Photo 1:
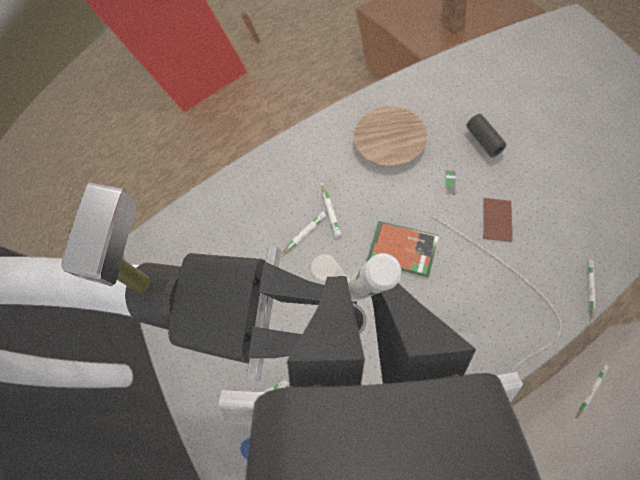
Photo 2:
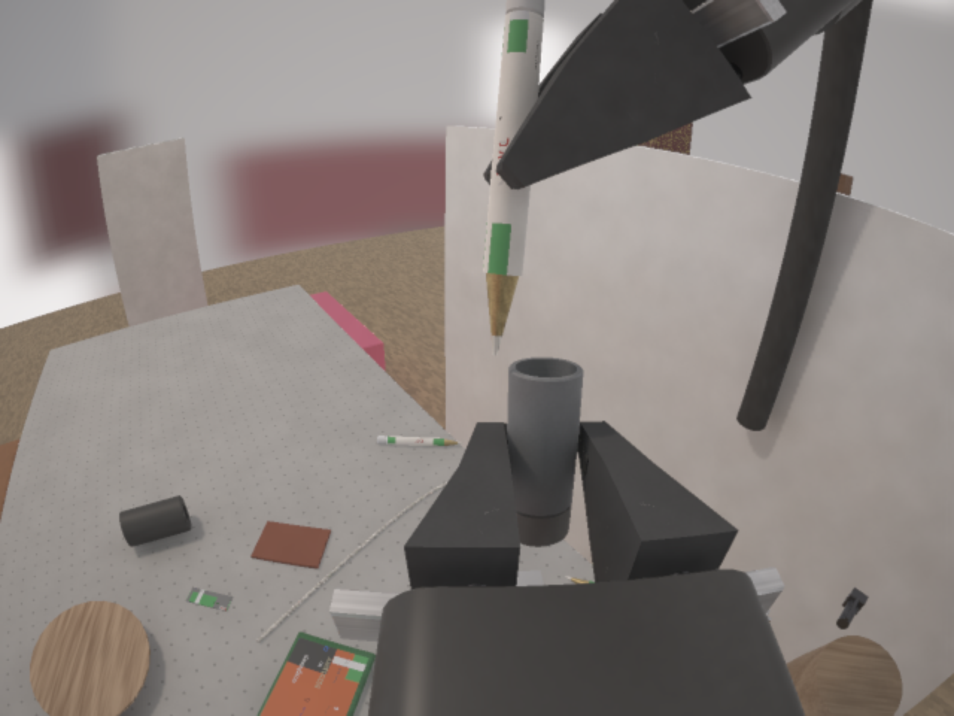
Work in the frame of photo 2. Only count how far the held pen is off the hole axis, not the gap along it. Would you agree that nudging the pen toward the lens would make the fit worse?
Yes
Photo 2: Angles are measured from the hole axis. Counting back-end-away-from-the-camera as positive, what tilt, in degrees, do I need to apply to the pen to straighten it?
-3.4 degrees
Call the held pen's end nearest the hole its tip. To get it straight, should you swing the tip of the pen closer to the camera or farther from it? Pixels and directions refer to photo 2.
farther
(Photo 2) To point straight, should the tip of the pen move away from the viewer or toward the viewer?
away
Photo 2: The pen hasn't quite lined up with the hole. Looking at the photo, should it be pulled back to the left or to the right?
It should be pulled back to the right.
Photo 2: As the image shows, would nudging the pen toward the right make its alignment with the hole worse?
No
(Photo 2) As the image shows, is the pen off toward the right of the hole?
No
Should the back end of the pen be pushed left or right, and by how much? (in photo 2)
Left, 4.6°
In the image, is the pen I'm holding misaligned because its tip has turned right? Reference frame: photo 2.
No
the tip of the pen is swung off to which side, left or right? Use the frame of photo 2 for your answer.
left
